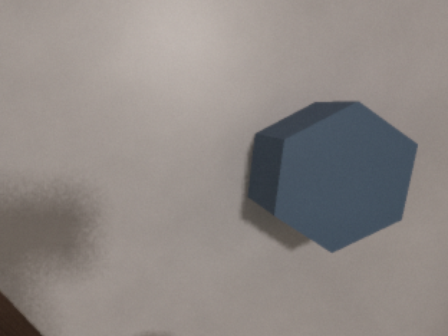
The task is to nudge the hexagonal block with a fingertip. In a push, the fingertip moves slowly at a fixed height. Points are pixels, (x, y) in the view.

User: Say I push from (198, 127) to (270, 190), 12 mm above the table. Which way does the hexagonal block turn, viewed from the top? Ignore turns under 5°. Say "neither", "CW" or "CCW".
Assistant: CCW
